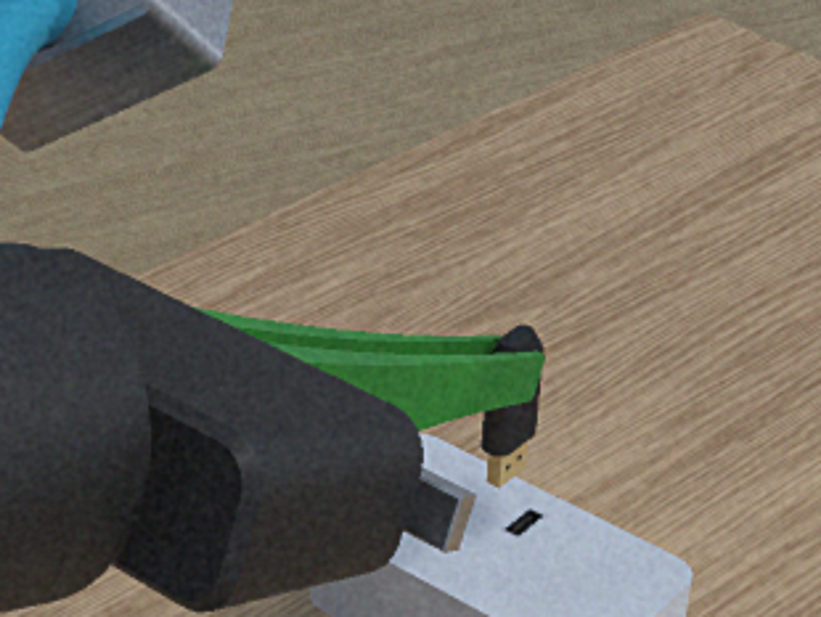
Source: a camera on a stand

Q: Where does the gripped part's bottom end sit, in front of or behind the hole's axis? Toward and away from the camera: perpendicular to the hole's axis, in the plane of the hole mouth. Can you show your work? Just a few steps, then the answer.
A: Tip at [505, 475], hole at [524, 522]
Gap along the axis ≈ 23.7 mm
Pushed straight in, it lands at [500, 542]
Its miss has a component of 21.5 px toward the viewer
Scale that way ≈ 2.27 px/mm
Offset = 21.5 / 2.27 = 9.5 mm
=> in front

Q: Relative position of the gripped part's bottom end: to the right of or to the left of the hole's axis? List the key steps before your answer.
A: Tip at [505, 475], hole at [524, 522]
Gap along the axis ≈ 23.7 mm
Pushed straight in, it lands at [500, 542]
Its miss has a component of 22.0 px to the left
Scale that way ≈ 3.59 px/mm
Offset = 22.0 / 3.59 = 6.1 mm
=> left

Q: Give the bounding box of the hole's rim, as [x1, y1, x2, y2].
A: [503, 508, 544, 537]

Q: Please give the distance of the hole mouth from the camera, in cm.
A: 57.0 cm

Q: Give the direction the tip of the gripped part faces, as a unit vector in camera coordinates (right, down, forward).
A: [-0.01, 0.75, 0.66]

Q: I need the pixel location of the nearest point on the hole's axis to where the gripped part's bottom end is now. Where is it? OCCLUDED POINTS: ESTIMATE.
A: [530, 456]

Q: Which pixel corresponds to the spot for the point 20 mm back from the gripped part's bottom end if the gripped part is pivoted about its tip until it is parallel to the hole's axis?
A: [510, 415]

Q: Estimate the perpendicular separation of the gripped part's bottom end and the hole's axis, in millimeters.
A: 11.3

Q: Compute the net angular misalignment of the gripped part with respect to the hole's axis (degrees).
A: 0
